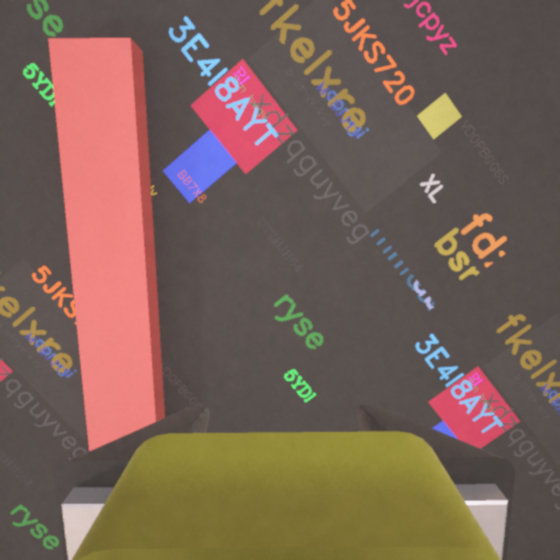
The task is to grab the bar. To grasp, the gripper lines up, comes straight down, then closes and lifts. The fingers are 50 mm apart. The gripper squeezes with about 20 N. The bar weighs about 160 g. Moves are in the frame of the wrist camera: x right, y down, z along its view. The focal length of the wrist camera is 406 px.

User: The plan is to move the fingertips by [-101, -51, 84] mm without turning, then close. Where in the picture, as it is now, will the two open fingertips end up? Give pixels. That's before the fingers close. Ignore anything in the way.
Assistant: [50, 269] and [142, 268]

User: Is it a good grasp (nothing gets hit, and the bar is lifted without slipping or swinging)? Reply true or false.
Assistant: false
